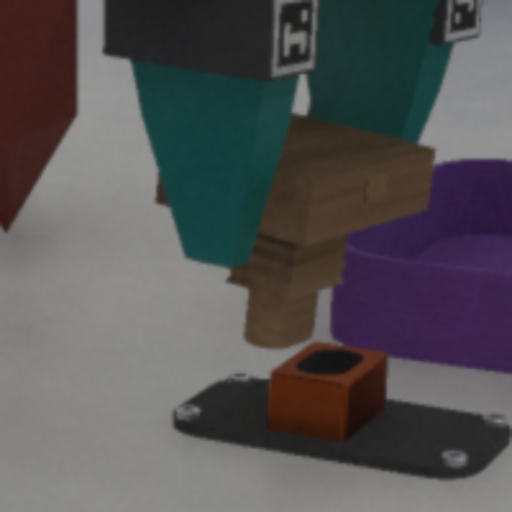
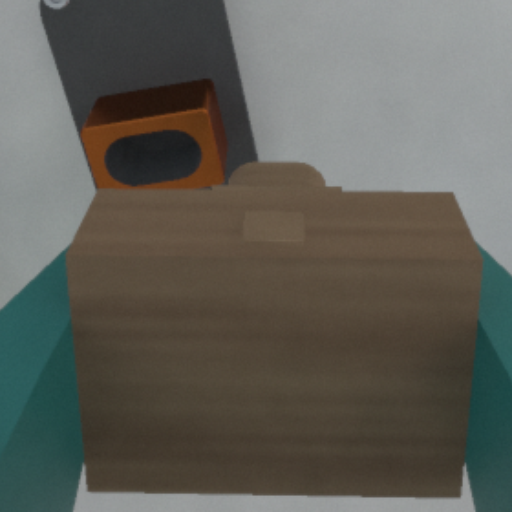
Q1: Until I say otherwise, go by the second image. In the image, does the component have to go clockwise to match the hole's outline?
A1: No.

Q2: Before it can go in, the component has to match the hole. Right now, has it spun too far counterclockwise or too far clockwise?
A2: clockwise

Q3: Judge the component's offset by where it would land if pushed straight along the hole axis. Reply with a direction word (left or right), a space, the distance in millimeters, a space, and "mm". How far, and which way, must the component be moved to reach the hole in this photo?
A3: left 26.5 mm

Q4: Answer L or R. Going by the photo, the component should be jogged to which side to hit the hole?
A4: L

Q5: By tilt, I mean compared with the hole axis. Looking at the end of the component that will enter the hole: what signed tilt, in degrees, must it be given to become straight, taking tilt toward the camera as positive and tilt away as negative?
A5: 3.9°

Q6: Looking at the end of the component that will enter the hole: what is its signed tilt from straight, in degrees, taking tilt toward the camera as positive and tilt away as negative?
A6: -3.9°

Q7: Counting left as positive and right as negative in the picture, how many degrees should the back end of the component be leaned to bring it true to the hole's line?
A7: -2.4°

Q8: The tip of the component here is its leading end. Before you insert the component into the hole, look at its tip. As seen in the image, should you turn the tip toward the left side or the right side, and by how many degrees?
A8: The left side, 2.4 degrees

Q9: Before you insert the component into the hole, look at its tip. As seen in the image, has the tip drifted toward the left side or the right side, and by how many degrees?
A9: The right side, 2.4 degrees

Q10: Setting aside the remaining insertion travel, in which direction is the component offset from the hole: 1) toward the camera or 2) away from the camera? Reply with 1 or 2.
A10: 1

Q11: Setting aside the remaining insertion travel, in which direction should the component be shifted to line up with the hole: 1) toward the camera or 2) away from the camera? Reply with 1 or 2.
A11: 2

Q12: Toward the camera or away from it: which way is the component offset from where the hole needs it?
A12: Toward
